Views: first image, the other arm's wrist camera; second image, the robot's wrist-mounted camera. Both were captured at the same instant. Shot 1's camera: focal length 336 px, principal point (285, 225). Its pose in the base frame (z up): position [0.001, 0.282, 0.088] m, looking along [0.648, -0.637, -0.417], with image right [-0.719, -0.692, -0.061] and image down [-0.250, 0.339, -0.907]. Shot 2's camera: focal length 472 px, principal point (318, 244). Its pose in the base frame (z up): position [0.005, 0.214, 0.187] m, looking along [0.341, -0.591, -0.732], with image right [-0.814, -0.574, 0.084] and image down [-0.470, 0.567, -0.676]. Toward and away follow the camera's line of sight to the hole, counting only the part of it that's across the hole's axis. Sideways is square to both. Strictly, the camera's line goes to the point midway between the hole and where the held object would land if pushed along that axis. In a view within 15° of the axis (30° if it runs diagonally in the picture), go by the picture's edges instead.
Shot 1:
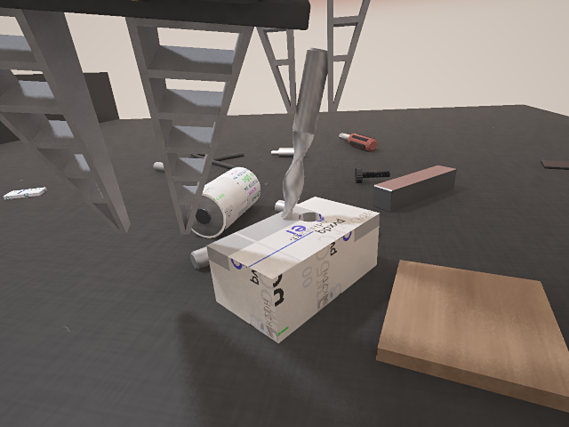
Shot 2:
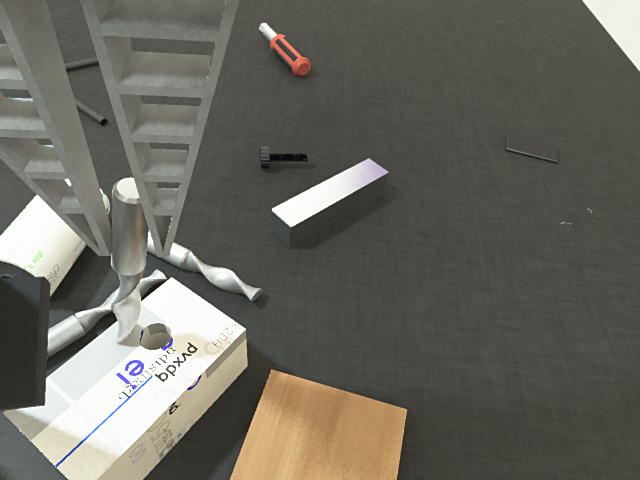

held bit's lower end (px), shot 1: (287, 214)
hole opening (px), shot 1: (310, 216)
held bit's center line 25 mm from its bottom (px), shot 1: (296, 169)
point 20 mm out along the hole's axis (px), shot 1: (309, 179)
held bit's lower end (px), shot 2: (124, 332)
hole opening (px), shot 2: (155, 336)
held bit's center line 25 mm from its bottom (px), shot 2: (126, 295)
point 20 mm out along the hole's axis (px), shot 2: (146, 307)
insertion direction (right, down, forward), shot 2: [-0.08, 0.68, 0.73]
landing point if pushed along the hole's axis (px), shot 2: (124, 333)
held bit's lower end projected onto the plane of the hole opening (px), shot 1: (287, 216)

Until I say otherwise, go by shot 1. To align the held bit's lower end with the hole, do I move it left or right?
right

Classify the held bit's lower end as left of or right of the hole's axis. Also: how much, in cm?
left, 1.2 cm

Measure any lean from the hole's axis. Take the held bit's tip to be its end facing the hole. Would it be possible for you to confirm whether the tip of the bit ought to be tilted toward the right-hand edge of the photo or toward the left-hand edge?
It ought to be tilted toward the right-hand edge.

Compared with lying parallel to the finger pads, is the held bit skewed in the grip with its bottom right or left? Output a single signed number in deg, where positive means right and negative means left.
-14

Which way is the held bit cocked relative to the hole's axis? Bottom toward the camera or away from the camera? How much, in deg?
away, 1°

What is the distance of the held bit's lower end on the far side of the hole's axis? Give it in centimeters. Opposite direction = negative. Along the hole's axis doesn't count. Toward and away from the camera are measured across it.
0.2

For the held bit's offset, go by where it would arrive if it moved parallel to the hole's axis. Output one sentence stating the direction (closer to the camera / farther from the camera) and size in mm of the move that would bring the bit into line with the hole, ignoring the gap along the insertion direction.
Move it 2 mm closer to the camera.
